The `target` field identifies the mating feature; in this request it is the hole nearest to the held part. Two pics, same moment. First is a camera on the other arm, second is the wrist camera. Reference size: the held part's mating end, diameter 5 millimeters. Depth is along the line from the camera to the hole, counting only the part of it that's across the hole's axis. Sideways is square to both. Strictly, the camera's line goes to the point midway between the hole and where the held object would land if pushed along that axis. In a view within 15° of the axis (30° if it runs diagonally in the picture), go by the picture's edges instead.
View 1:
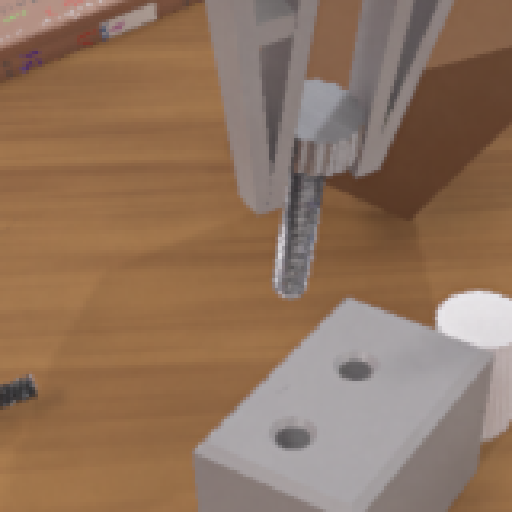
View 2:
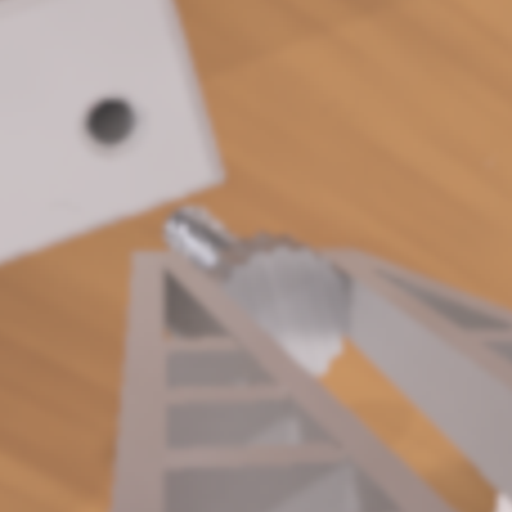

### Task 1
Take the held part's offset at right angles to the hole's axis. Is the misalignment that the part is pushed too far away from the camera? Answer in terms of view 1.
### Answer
No
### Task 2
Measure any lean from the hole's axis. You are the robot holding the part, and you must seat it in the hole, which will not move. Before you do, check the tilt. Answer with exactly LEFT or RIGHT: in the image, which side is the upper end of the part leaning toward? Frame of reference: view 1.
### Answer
RIGHT
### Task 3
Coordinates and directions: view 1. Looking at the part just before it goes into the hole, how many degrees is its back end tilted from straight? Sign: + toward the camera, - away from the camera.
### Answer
+9.4°
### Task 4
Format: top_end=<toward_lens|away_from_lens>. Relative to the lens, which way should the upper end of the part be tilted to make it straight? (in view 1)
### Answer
top_end=away_from_lens
